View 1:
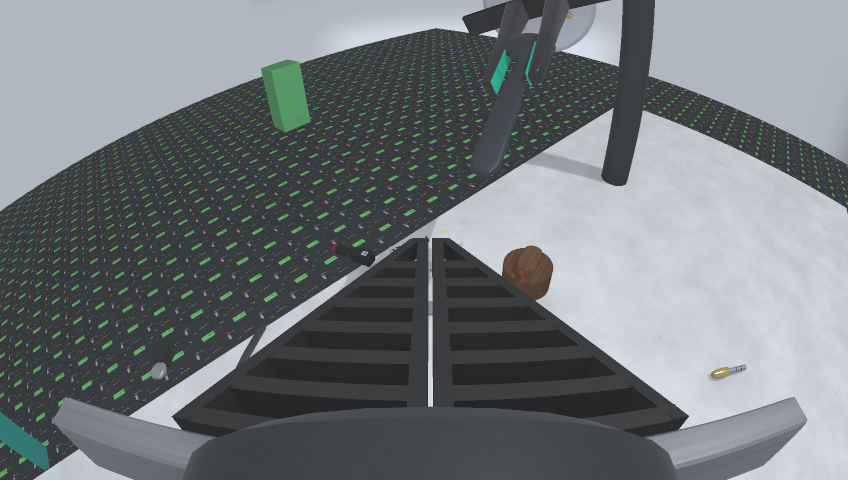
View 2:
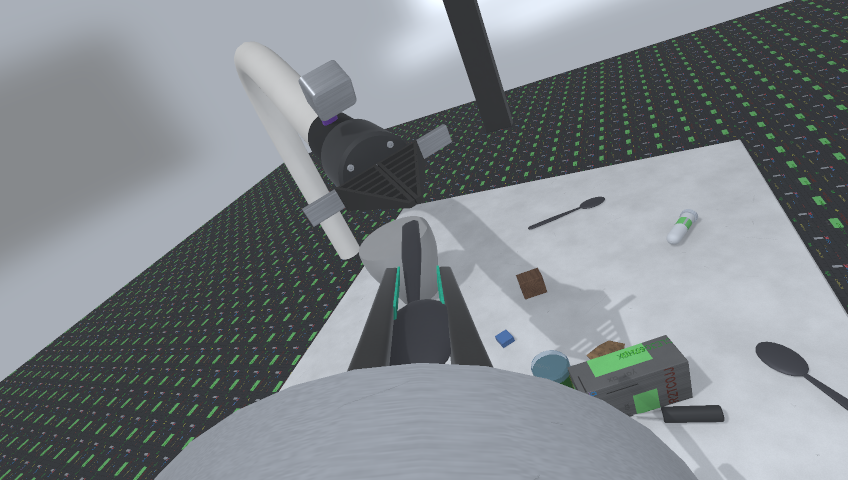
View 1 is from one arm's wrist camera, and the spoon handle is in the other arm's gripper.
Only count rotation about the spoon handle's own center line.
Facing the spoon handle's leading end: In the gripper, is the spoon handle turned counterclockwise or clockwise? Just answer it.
clockwise
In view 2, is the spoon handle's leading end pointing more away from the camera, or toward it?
away
